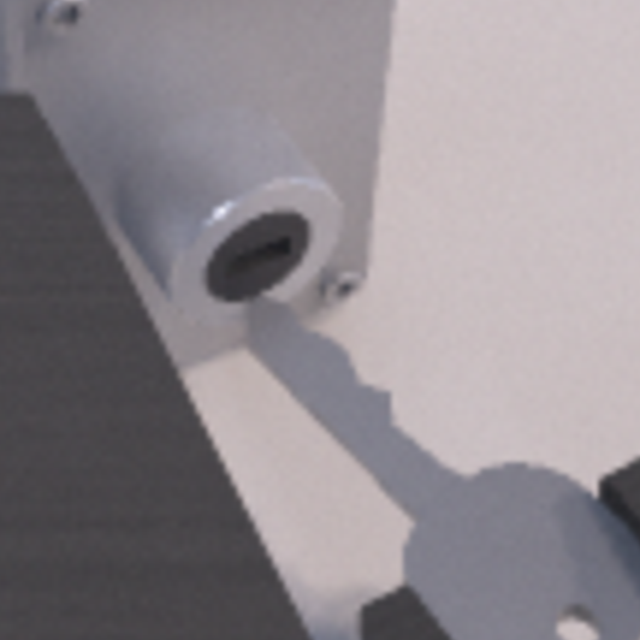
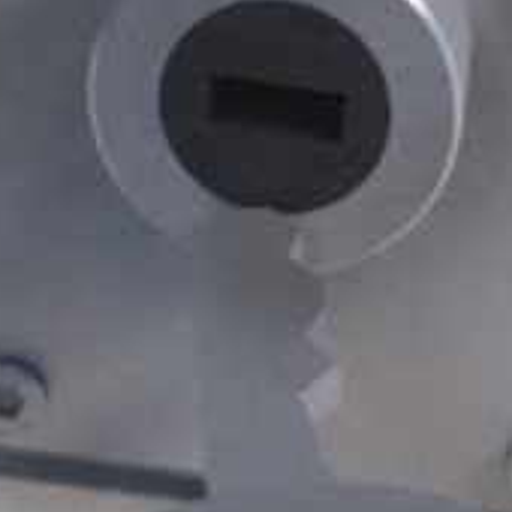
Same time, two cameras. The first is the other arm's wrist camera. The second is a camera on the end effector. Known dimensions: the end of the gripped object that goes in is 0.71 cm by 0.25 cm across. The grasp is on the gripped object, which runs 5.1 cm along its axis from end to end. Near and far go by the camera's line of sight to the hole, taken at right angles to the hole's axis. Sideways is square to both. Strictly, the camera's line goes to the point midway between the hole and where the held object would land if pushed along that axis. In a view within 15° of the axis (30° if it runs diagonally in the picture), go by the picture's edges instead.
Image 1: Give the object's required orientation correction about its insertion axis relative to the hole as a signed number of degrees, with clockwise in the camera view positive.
9°

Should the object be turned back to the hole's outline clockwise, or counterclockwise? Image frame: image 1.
clockwise

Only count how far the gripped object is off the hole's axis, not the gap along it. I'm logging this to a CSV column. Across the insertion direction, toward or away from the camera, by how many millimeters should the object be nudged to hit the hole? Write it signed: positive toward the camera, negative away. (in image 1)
6.4

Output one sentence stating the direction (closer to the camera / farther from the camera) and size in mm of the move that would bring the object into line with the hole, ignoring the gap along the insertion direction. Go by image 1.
Move it 6.4 mm closer to the camera.

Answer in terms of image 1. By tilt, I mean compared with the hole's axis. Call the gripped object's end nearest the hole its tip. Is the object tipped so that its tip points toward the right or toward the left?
Its tip points toward the left.

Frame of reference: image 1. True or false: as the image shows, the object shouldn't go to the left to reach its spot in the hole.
True

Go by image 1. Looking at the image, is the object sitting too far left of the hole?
Yes

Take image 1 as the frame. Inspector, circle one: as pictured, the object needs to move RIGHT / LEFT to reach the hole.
Right

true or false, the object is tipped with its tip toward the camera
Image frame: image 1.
true

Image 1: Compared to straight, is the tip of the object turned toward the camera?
Yes

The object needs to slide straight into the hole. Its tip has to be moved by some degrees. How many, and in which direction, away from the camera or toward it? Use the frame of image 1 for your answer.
7 degrees, away from the camera.
